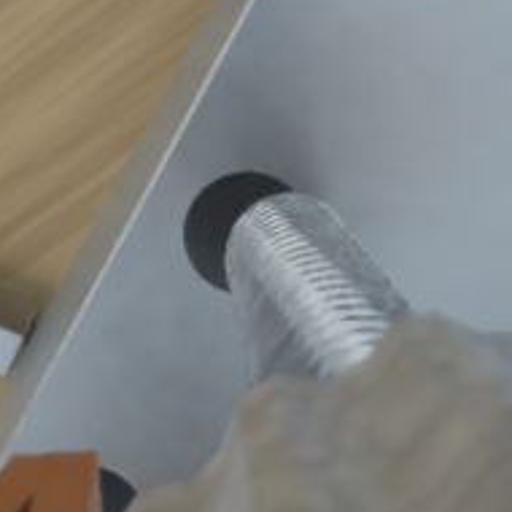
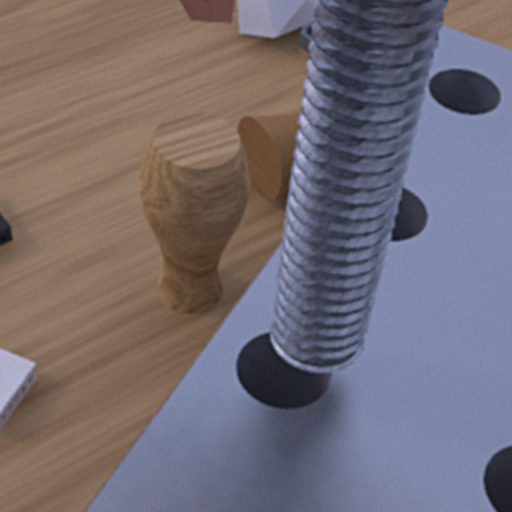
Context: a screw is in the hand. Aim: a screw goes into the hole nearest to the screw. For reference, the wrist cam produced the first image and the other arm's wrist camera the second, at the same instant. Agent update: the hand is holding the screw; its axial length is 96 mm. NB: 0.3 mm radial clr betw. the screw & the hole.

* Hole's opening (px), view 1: (246, 233)
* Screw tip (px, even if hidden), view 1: (289, 255)
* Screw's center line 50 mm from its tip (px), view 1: (371, 437)
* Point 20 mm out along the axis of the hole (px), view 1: (260, 289)
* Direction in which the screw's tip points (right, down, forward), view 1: [-0.01, -0.05, 1.00]
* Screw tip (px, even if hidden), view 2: (316, 339)
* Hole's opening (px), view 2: (283, 368)
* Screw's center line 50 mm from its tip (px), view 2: (365, 79)
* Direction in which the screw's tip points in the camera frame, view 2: [-0.07, 0.68, 0.73]
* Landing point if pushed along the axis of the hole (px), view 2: (309, 369)
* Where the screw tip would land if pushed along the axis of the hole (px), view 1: (281, 233)
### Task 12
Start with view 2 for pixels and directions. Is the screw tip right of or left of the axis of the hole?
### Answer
Right
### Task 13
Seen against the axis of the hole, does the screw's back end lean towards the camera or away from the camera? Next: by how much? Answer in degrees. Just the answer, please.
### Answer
Away, 4 degrees
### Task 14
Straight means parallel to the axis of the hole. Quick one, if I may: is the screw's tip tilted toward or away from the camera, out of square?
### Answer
Toward
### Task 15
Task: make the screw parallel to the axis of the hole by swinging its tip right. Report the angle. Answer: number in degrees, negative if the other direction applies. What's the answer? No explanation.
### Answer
-1
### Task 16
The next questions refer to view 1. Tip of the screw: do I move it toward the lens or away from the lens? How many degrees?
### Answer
Toward the lens, 4°
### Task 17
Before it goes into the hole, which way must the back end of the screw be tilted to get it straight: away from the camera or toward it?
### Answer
The back end must be tilted 4° away from the camera.
